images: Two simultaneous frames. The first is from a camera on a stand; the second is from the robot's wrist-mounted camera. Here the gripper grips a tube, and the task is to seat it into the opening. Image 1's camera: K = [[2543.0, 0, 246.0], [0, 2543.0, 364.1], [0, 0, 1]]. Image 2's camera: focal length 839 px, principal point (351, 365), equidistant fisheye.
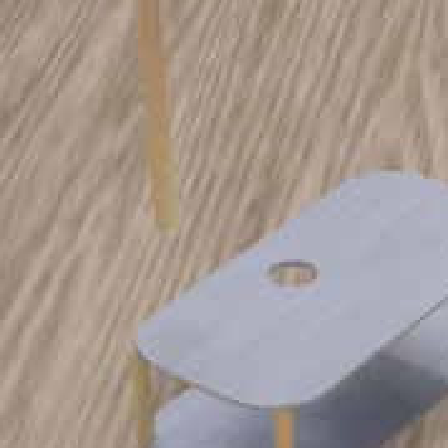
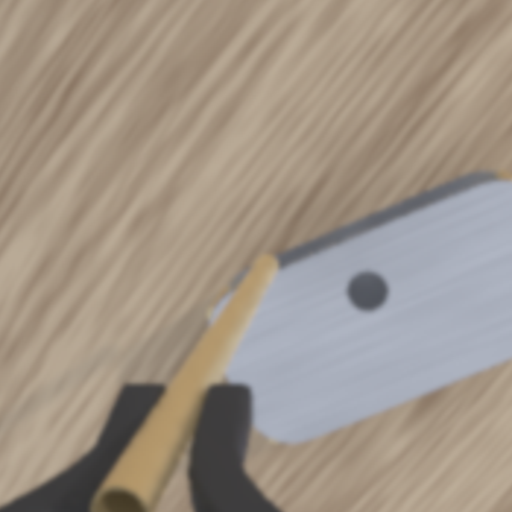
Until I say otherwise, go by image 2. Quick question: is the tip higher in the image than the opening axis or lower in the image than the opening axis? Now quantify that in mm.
Higher, 12 mm

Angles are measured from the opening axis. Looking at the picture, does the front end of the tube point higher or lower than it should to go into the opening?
lower

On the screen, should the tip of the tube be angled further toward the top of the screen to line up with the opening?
Yes
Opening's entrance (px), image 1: (292, 273)
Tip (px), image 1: (167, 225)
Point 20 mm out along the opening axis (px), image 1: (290, 207)
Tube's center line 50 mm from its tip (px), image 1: (152, 46)
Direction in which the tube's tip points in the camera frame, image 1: [0.06, 0.85, 0.52]
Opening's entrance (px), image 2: (367, 291)
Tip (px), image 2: (267, 265)
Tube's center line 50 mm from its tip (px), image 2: (245, 300)
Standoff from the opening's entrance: 18 mm
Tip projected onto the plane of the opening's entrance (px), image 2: (273, 253)
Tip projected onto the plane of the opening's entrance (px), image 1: (171, 284)
